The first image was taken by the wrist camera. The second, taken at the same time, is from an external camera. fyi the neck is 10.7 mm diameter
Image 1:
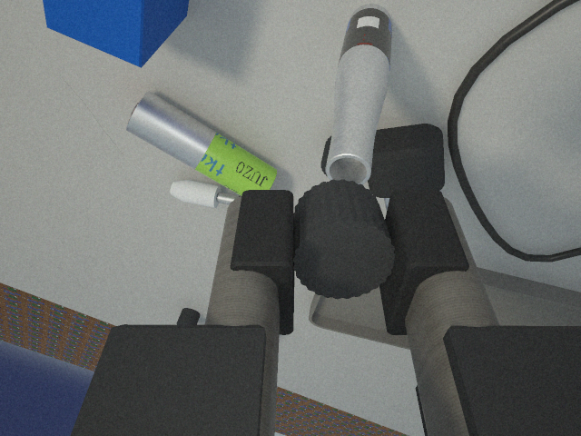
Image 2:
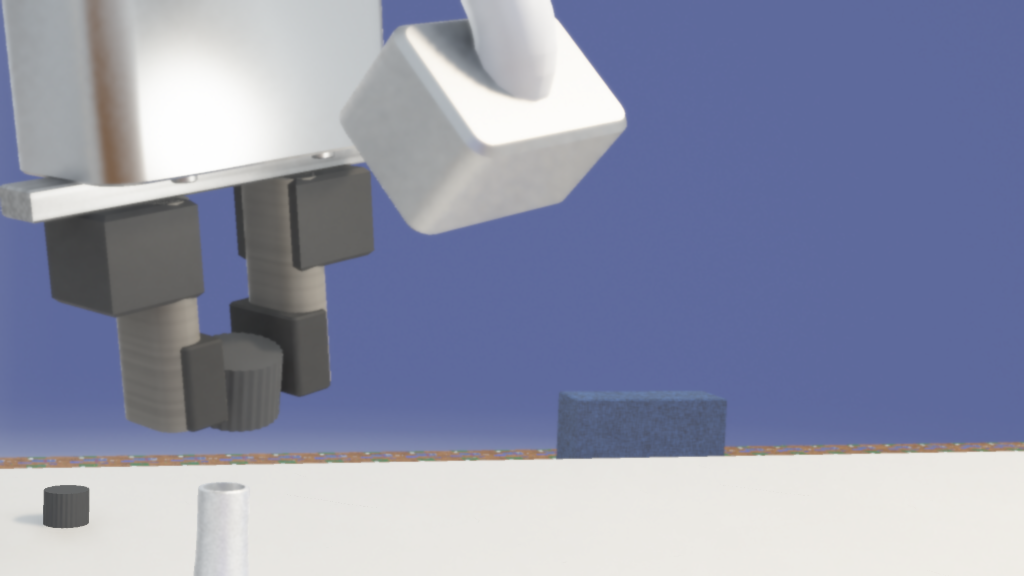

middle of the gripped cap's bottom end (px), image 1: (336, 217)
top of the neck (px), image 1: (347, 172)
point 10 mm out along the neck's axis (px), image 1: (343, 203)
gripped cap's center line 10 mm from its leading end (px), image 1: (341, 248)
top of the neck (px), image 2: (224, 486)
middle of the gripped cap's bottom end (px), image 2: (235, 411)
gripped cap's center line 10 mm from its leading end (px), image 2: (237, 368)
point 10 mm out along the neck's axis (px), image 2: (225, 439)
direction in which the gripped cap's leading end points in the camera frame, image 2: [-0.12, 0.91, 0.39]
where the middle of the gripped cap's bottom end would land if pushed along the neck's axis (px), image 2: (233, 488)
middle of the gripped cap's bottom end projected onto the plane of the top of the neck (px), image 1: (345, 164)

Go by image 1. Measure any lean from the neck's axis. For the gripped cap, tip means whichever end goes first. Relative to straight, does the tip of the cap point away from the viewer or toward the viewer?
away

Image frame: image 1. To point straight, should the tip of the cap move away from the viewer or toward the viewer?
toward

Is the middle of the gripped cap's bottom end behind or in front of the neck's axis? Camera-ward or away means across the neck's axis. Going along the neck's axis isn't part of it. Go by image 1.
in front

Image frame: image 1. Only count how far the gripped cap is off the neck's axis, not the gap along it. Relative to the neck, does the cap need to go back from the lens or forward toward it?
Back from the lens, 2 mm.

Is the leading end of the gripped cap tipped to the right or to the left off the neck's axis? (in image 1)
left

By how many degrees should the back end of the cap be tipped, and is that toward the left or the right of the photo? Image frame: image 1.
11°, toward the left.
